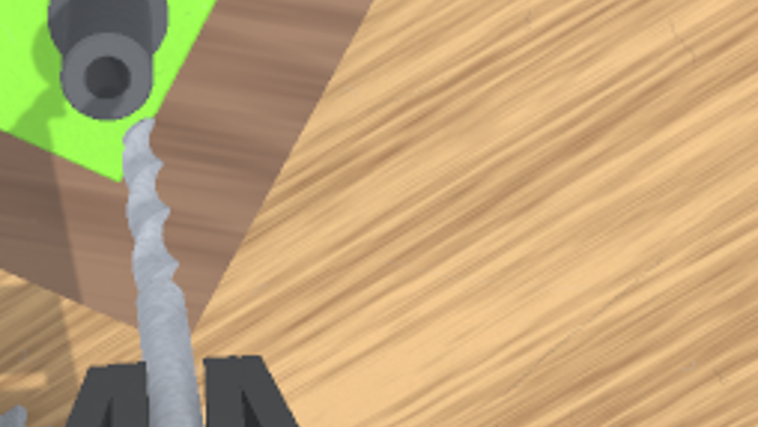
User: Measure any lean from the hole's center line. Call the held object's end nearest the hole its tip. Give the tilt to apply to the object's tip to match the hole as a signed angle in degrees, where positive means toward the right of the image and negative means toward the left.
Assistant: +2.5°

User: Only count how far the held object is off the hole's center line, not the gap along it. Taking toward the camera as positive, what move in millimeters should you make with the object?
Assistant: -0.7 mm

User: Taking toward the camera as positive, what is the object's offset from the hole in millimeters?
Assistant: 0.7 mm

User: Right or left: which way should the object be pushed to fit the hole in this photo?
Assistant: It should be pushed to the left.

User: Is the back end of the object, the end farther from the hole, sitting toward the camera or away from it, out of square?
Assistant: Toward the camera
